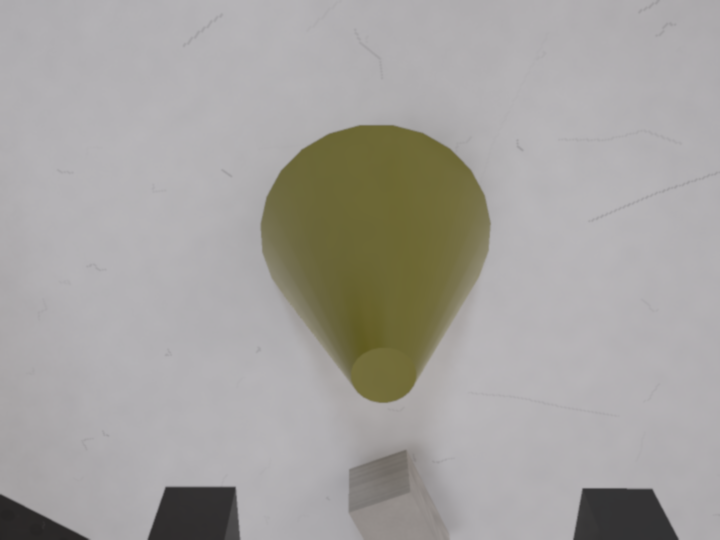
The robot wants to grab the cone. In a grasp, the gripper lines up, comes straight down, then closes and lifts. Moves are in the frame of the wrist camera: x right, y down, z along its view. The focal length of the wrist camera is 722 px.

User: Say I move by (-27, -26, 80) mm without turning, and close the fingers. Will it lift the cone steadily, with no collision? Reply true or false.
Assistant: false

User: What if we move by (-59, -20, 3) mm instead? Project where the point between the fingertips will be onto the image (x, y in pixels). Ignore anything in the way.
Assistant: (32, 394)

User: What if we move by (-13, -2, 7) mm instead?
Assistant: (323, 504)

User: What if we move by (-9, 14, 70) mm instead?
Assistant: (354, 484)

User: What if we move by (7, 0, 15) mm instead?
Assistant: (441, 499)

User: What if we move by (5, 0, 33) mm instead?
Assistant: (419, 471)

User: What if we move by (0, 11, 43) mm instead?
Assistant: (393, 508)
